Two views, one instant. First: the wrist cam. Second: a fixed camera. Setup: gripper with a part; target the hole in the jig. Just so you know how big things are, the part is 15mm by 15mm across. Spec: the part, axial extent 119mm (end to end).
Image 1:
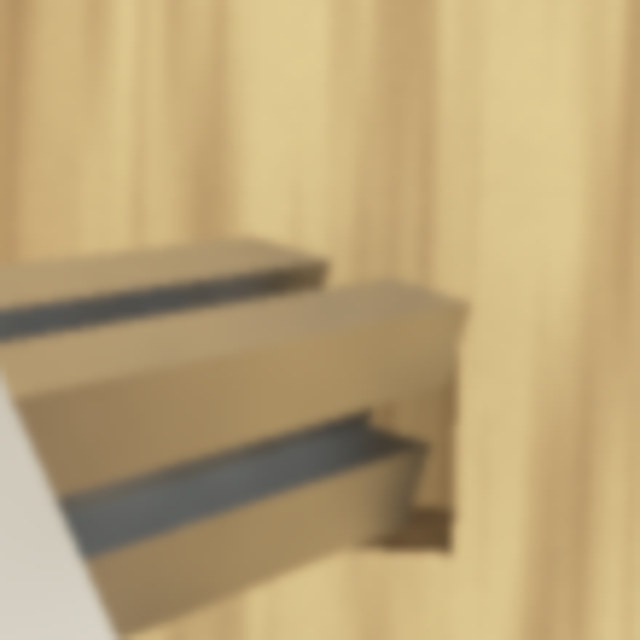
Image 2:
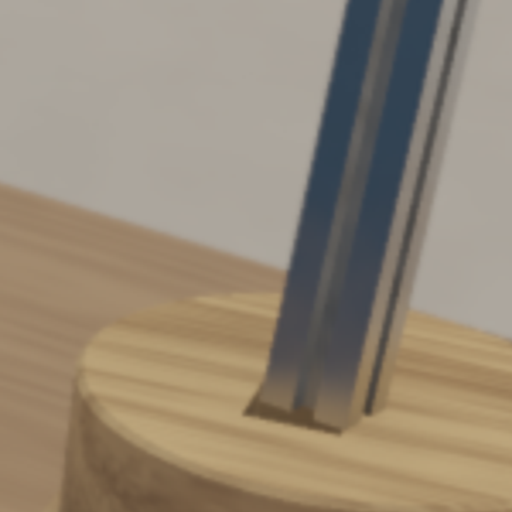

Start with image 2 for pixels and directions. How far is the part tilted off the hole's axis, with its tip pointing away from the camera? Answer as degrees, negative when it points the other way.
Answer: -4
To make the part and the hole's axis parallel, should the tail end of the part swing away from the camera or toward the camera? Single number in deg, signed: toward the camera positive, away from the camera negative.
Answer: 4
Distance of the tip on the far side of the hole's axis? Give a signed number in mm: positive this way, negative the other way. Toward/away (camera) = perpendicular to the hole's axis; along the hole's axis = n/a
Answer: -0.2
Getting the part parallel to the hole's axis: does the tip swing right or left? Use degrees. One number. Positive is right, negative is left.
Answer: 4
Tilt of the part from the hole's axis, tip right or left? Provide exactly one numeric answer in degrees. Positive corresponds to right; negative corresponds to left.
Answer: -4
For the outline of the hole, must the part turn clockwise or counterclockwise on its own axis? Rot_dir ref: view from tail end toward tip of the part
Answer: counterclockwise
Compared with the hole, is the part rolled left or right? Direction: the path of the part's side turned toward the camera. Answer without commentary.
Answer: left
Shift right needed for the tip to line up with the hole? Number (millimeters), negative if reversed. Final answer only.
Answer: -3.2
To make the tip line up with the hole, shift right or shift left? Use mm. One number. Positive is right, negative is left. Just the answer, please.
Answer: -3.2
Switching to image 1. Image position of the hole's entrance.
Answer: (335, 427)
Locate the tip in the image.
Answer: (329, 380)
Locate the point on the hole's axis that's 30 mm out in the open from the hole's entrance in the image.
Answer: (248, 492)
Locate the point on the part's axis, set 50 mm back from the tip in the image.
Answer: (105, 436)
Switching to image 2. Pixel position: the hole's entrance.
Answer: (301, 407)
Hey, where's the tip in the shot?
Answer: (322, 405)
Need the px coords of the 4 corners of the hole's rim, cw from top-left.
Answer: (263, 380), (360, 400), (340, 436), (241, 415)
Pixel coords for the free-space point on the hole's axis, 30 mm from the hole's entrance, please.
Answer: (328, 229)
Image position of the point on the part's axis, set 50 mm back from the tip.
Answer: (391, 100)
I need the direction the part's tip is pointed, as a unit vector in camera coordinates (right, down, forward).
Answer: [-0.15, 0.92, 0.37]
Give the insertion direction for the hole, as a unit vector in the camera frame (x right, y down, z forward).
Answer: [-0.08, 0.90, 0.42]
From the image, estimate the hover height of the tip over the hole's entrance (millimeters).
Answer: 1.0 mm
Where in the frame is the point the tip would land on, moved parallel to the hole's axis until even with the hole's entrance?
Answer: (321, 411)
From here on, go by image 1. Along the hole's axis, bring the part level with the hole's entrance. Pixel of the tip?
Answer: (332, 378)
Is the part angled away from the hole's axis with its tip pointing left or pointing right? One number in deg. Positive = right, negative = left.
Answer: 4
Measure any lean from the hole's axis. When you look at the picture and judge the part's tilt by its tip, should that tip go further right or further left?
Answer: The tip should go further left.
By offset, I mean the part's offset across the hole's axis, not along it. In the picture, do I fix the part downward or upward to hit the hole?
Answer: Fix it downward in the picture.
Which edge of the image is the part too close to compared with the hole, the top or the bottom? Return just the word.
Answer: top
